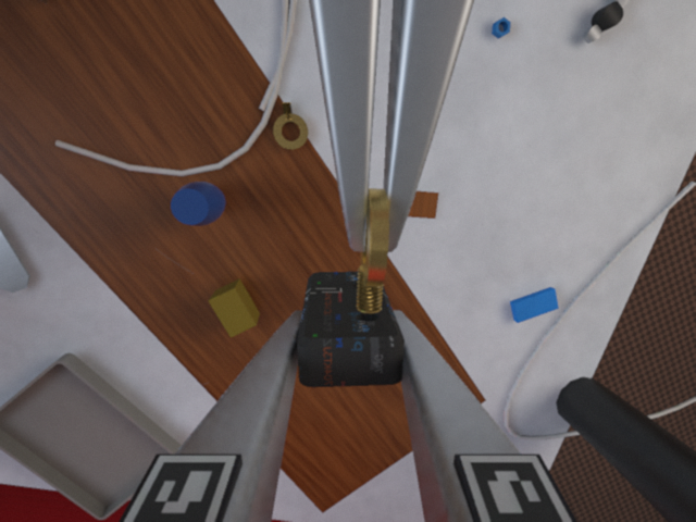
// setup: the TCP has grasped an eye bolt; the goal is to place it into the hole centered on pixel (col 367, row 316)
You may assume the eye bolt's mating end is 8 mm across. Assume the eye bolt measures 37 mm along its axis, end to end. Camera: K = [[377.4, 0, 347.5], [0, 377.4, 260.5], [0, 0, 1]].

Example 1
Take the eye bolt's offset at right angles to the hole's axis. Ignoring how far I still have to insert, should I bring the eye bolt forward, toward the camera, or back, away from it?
I should bring it back.
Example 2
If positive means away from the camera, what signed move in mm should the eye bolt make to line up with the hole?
+14.5 mm
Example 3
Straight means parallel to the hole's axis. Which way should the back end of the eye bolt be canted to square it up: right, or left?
It should be canted left.
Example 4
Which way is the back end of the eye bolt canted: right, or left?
It's canted right.
